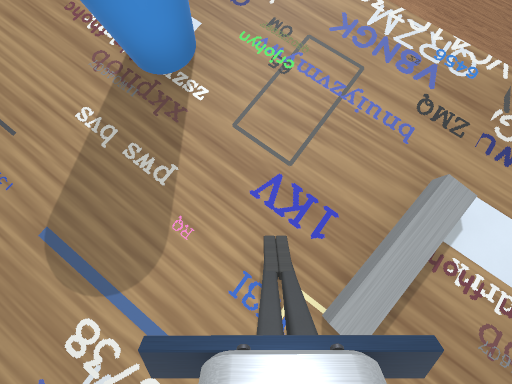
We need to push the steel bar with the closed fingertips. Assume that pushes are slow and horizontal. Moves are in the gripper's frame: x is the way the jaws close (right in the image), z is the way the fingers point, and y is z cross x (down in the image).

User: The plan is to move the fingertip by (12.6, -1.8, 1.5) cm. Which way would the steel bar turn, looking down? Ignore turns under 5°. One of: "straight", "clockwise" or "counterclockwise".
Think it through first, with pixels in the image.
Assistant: The push goes from (275, 239) to (457, 203).
In the image, it goes mostly right.
The center of mass is at (399, 255).
The push's line passes above the center of mass.
Pushing right, above the center of mass, turns it clockwise.
Answer: clockwise

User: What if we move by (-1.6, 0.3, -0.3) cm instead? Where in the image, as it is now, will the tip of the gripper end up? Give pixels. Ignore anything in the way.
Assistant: (250, 246)
